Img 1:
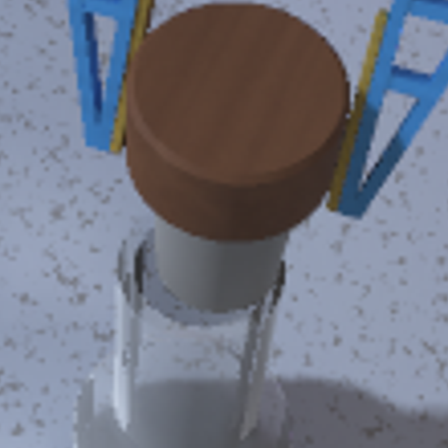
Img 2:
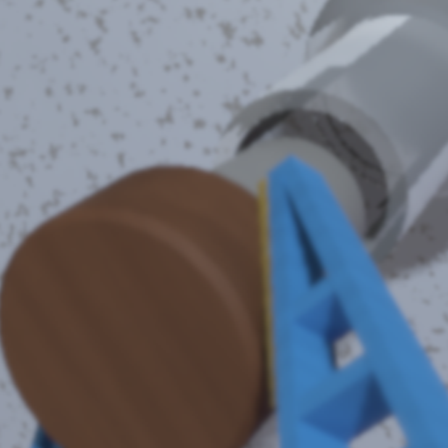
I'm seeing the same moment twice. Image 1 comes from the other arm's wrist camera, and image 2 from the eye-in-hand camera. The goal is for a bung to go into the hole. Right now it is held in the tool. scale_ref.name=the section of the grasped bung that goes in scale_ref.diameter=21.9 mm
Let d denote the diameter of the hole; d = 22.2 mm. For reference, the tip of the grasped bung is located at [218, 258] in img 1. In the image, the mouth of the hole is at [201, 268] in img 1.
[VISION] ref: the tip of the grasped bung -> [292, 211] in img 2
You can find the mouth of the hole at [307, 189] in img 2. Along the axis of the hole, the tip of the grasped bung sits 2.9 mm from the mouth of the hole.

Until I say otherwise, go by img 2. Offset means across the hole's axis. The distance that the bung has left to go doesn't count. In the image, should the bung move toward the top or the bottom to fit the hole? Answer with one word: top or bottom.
top
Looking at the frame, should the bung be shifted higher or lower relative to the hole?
Higher
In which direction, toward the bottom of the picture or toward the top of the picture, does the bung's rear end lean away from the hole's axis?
Up
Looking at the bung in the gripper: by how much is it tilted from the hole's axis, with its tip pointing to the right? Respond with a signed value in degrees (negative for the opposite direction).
2
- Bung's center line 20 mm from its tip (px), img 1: [226, 191]
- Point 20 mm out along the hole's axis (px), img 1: [209, 198]
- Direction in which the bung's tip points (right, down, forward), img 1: [-0.05, 0.46, 0.88]
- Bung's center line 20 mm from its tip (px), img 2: [228, 264]
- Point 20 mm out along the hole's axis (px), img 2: [250, 244]
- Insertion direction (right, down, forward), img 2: [0.41, -0.34, 0.85]
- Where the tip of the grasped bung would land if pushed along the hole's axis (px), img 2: [299, 204]
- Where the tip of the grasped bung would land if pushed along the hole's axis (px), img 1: [217, 267]
